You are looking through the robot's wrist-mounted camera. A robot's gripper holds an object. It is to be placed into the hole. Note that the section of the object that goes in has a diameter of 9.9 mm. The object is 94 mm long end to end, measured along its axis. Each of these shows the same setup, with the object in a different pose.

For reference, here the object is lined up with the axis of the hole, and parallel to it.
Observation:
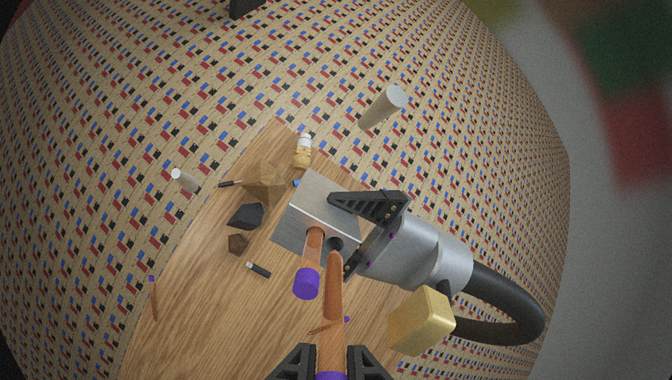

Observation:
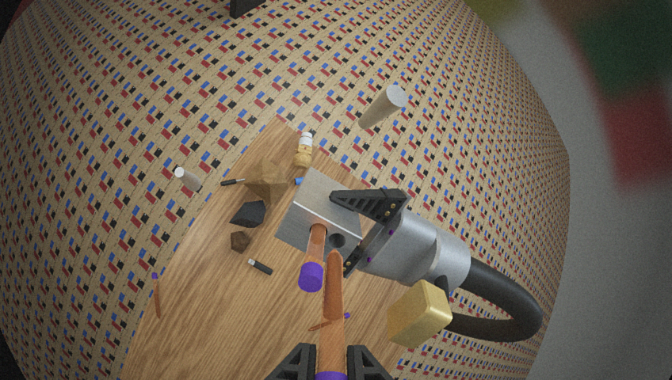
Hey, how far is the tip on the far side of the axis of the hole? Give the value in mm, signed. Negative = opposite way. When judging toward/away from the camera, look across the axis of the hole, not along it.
-2.5
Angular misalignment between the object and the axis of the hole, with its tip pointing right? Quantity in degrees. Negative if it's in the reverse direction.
0

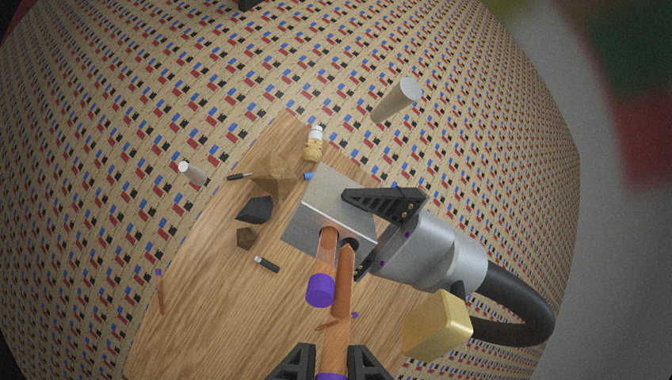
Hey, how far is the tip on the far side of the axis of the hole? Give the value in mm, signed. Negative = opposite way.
-0.9
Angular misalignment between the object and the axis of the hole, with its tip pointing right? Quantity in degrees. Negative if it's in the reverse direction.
+3

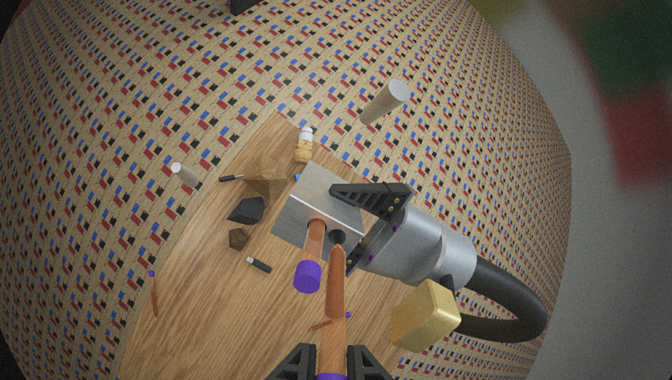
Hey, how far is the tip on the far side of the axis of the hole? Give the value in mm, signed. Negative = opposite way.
+1.5
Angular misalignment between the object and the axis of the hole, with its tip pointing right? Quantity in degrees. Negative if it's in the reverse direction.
+1

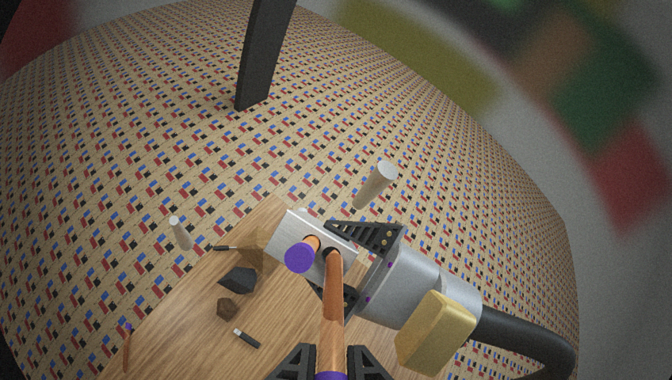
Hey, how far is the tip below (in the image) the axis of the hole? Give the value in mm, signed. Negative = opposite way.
-3.0
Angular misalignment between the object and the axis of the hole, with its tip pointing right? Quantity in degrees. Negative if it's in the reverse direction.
+1

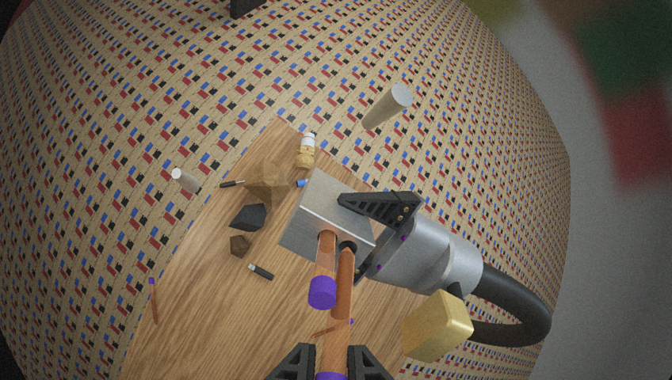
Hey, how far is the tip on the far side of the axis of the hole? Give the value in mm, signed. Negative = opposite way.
-0.2
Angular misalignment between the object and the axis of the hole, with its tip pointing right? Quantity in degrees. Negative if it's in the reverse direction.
+5
